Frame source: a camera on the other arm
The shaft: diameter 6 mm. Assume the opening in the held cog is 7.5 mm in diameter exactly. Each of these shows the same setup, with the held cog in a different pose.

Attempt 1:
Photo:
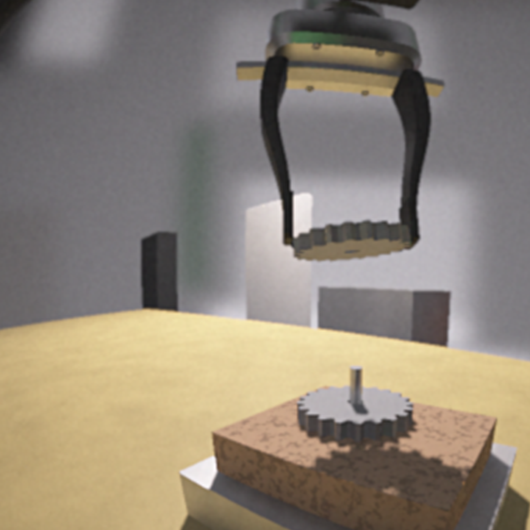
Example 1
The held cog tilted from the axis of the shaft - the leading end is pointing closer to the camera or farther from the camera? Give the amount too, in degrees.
closer, 5°
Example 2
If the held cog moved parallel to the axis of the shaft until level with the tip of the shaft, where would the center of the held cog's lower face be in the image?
(350, 362)

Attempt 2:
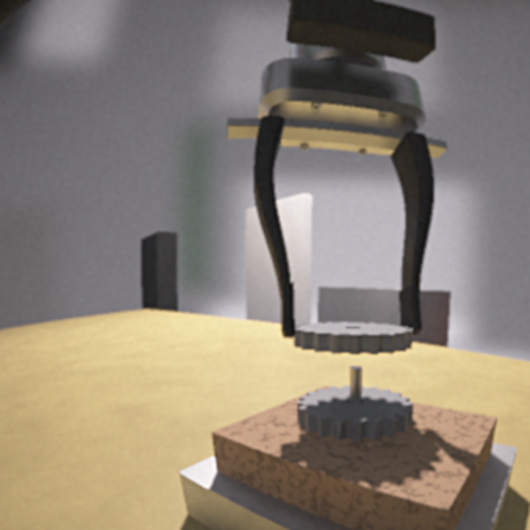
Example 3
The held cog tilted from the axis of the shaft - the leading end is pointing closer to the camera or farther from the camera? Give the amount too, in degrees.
closer, 1°
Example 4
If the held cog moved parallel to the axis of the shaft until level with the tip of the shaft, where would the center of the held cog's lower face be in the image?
(352, 365)

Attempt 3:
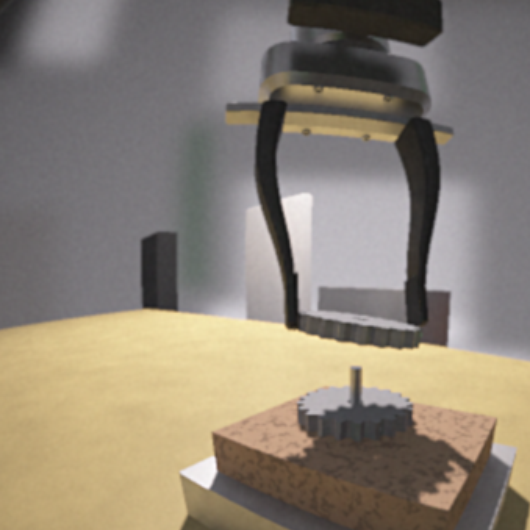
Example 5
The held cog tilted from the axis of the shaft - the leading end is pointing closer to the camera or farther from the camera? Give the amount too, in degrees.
closer, 2°
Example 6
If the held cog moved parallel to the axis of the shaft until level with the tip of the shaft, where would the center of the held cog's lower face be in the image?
(357, 368)

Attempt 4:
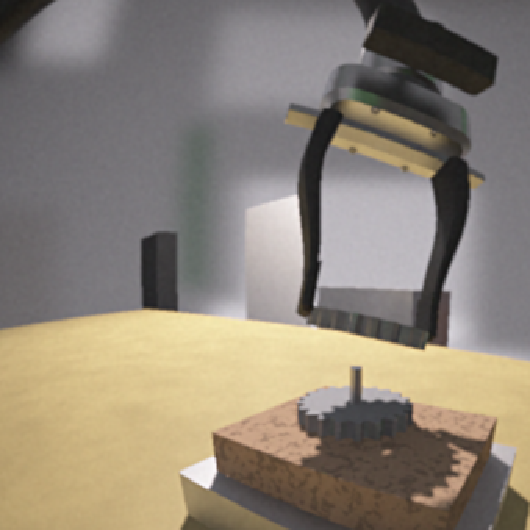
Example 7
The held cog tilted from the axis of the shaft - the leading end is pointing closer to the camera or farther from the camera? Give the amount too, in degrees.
closer, 9°
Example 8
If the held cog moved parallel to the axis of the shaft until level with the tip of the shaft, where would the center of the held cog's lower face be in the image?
(364, 367)

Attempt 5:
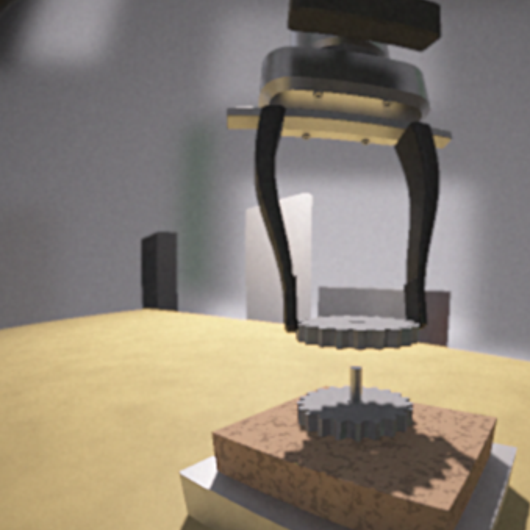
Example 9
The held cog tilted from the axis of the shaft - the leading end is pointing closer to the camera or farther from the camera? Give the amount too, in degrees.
0°
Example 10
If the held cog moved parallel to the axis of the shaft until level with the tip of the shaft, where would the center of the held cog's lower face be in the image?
(356, 367)

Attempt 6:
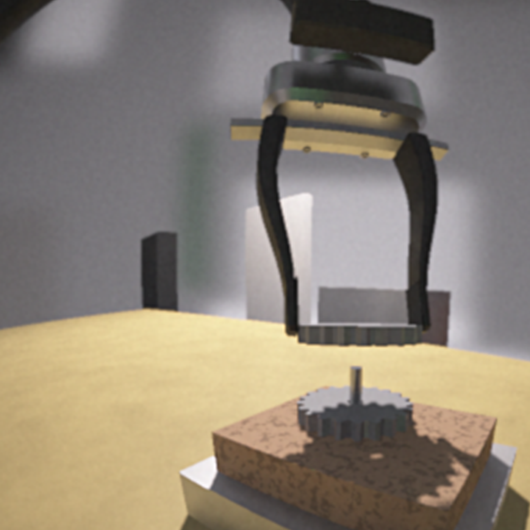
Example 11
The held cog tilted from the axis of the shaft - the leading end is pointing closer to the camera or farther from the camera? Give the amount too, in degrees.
closer, 6°
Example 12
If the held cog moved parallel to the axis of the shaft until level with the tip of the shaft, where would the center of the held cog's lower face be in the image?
(358, 369)
